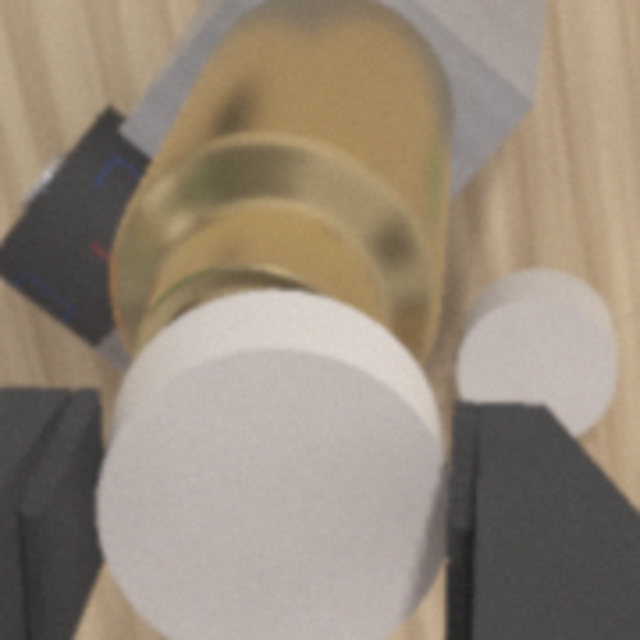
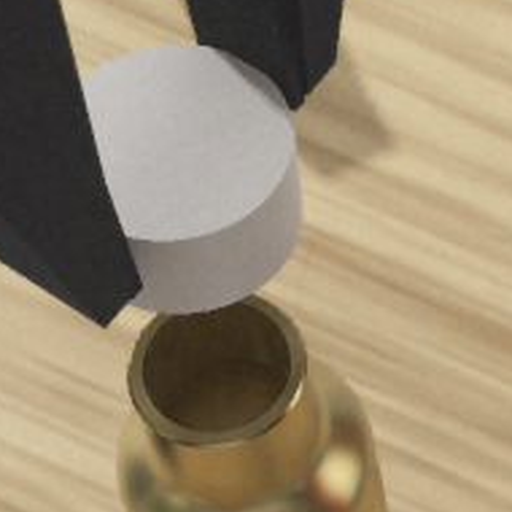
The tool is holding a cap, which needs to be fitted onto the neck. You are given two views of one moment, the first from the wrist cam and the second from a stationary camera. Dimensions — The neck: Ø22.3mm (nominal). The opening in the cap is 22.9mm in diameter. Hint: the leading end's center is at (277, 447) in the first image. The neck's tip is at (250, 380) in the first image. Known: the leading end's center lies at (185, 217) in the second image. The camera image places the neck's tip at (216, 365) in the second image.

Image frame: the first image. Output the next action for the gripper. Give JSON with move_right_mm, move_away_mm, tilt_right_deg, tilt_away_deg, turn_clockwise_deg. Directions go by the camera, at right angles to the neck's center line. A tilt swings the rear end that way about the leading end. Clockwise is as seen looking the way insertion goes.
{"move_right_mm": -3.7, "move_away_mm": 4.7, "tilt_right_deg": -5, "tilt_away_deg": 2, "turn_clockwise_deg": 0}

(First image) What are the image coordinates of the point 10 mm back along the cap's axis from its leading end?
(277, 495)

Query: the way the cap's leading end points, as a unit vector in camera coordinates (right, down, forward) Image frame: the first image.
[-0.11, -0.44, 0.89]

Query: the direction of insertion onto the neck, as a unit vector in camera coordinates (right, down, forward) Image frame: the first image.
[-0.01, -0.46, 0.89]

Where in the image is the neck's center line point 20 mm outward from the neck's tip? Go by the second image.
(190, 281)

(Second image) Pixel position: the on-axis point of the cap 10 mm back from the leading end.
(175, 162)

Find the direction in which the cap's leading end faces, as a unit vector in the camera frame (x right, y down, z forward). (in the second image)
[0.02, 0.45, 0.89]

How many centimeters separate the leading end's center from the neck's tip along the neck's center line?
2.40 cm

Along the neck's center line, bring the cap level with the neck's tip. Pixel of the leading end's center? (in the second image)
(217, 322)

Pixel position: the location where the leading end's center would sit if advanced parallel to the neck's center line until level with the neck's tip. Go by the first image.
(302, 344)

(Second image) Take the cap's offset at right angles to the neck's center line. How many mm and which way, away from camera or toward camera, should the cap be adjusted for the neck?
5.8 mm toward the camera.

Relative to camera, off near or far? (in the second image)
Far
